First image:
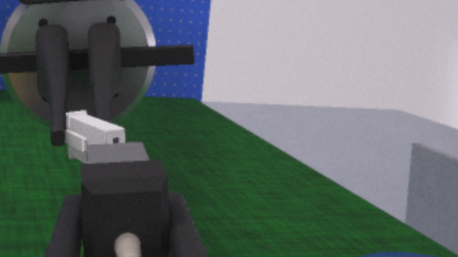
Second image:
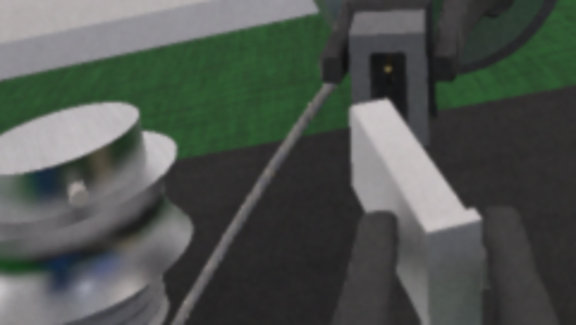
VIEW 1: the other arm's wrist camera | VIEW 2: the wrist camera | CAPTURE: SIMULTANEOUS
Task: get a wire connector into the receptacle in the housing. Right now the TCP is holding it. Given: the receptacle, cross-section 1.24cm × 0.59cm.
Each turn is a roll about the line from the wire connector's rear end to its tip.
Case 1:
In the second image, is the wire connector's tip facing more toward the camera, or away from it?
away
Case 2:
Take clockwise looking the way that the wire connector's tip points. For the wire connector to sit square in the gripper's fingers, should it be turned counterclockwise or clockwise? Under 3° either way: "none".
none
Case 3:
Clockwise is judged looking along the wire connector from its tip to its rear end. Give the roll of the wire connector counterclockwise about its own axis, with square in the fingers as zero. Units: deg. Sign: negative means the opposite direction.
1
